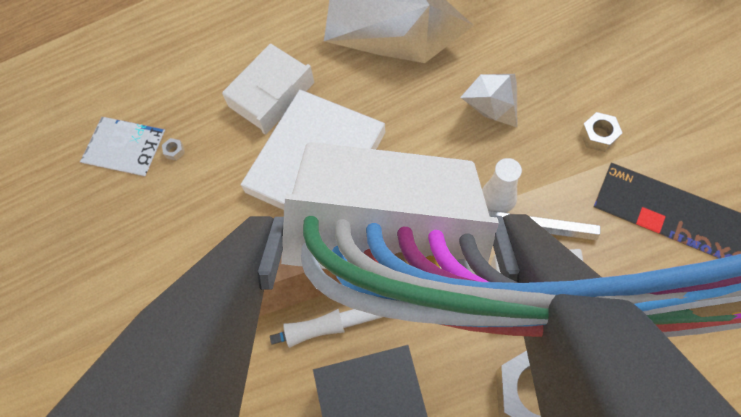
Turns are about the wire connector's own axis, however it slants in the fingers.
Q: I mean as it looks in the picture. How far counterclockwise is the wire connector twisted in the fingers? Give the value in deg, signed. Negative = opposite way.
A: -8

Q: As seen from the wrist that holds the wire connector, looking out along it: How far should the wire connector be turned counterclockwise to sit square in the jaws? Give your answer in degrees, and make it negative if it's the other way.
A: +8
